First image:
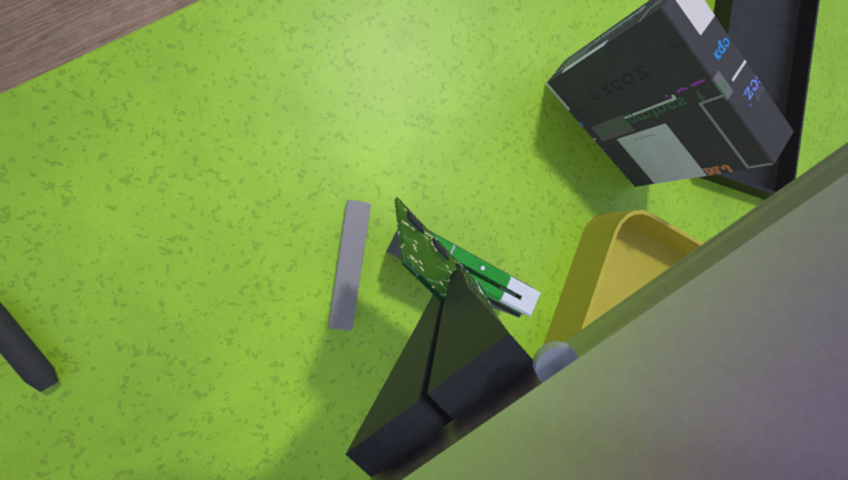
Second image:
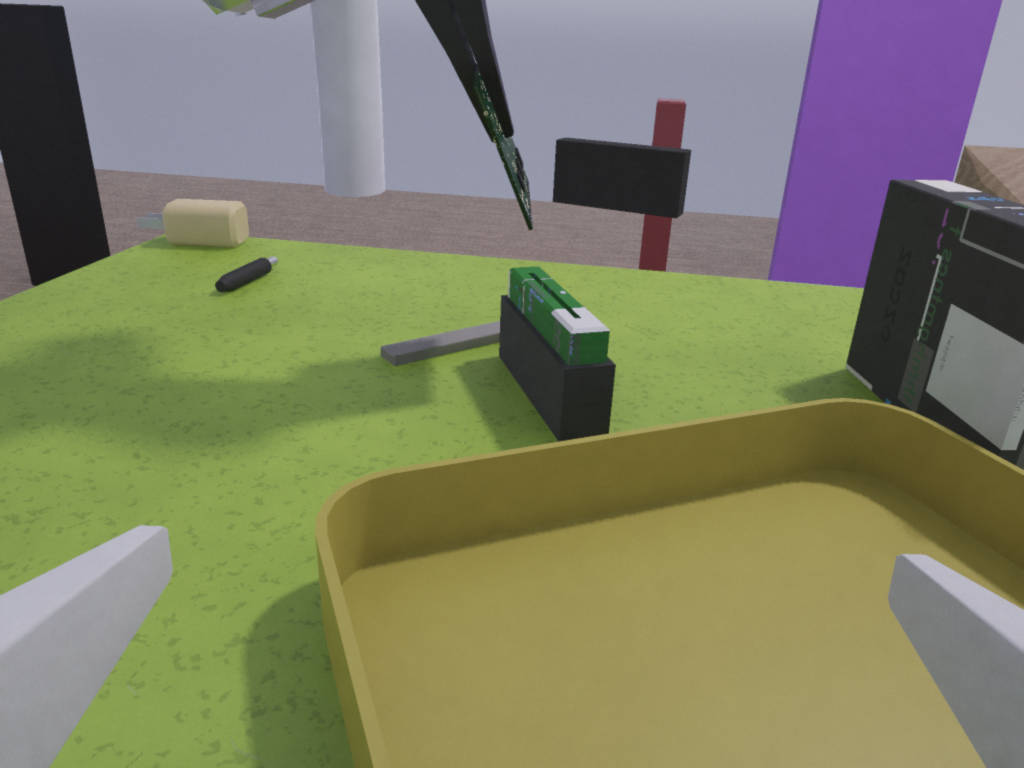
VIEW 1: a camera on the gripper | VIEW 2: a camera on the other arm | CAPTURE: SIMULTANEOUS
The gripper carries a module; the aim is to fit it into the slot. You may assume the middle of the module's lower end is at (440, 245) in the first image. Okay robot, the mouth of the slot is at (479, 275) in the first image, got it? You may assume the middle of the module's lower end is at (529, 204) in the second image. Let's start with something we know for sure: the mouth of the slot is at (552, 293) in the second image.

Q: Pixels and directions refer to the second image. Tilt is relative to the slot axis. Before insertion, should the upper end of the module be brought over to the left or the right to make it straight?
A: right
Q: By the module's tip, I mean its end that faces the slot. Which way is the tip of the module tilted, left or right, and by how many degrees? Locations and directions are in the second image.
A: Right, 22.5 degrees
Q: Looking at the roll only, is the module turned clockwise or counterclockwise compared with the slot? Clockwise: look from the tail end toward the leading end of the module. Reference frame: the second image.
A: Clockwise
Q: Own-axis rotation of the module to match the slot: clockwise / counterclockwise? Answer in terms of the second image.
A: Counterclockwise
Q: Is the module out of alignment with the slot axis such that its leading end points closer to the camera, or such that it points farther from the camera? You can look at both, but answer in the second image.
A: Farther
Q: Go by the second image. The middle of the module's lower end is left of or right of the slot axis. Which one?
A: Left
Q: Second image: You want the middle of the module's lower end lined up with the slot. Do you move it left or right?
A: Right
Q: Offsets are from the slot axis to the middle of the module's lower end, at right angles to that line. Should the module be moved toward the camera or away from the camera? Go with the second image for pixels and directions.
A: toward the camera
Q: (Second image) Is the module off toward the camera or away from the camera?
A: away from the camera
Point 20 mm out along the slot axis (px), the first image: (499, 279)
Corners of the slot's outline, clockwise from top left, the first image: (434, 248), (522, 296), (520, 300), (432, 252)
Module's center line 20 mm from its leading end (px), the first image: (449, 268)
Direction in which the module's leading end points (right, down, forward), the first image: [-0.11, -0.39, 0.92]
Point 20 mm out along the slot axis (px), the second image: (555, 242)
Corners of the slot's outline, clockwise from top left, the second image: (527, 273), (533, 272), (581, 318), (575, 318)
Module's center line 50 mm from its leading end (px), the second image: (482, 83)
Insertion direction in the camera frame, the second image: [-0.04, 0.91, 0.42]
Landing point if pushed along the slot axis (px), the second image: (526, 268)
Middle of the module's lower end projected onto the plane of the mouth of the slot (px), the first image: (421, 244)
